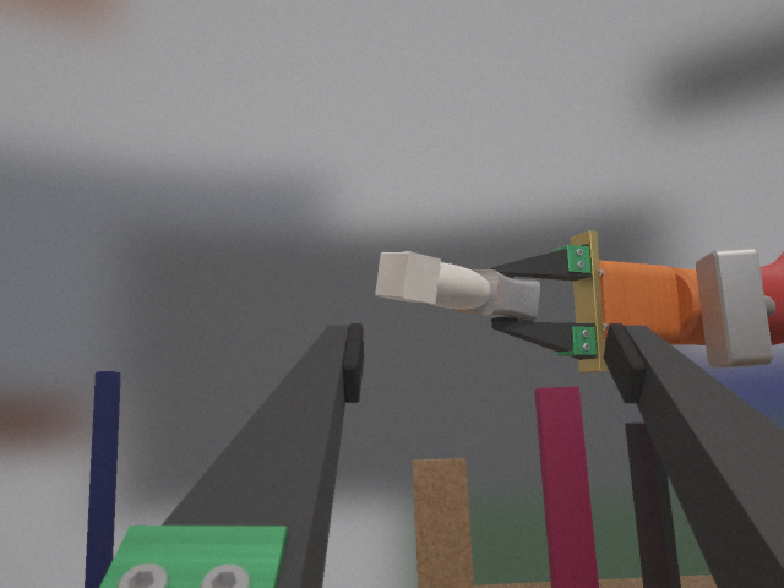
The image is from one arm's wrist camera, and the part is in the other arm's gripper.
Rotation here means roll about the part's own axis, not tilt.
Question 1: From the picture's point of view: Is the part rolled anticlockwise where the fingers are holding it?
No
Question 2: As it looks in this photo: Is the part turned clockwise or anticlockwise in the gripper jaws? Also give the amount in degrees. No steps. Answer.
10° clockwise
